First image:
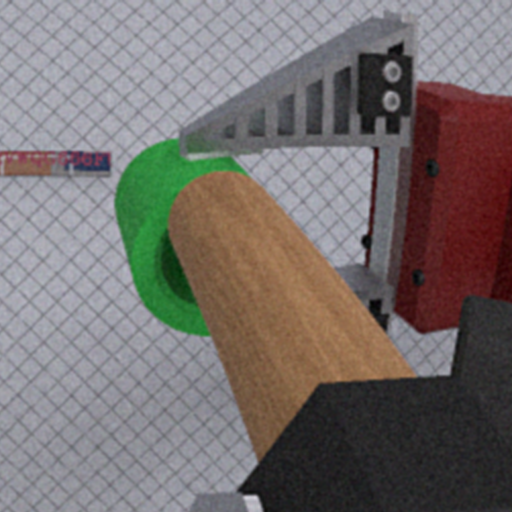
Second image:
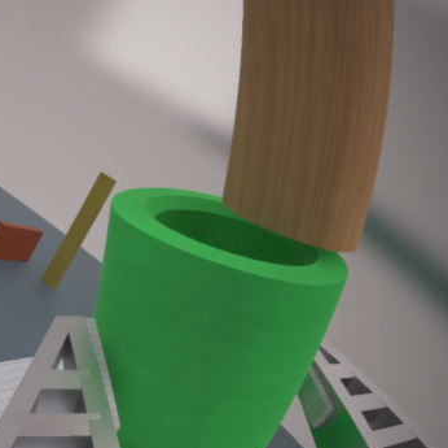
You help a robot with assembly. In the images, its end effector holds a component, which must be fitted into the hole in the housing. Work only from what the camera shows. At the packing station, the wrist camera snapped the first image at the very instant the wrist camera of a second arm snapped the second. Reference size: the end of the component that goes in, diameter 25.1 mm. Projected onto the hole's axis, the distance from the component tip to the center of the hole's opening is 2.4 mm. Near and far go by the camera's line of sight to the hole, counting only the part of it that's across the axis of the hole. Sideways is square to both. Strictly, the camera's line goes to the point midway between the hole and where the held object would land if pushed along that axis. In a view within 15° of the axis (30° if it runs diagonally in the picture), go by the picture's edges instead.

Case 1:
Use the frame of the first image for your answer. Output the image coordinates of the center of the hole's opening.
[216, 263]
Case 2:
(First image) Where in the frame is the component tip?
[222, 223]
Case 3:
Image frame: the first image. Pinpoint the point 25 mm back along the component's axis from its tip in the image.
[251, 268]
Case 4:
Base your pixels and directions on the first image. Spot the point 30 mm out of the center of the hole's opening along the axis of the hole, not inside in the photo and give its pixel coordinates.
[247, 324]
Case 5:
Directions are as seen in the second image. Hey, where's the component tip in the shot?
[290, 220]
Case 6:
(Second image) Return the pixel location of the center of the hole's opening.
[232, 224]
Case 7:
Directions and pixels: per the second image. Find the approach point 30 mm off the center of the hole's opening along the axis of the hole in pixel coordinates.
[259, 33]
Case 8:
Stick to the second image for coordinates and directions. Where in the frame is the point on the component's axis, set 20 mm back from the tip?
[312, 99]
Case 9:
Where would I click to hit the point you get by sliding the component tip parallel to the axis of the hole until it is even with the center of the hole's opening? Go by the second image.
[286, 234]
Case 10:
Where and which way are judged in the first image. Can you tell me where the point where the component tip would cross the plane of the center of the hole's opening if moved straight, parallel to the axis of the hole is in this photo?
[220, 219]
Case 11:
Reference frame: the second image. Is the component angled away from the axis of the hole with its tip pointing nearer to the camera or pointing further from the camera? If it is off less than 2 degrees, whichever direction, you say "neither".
neither
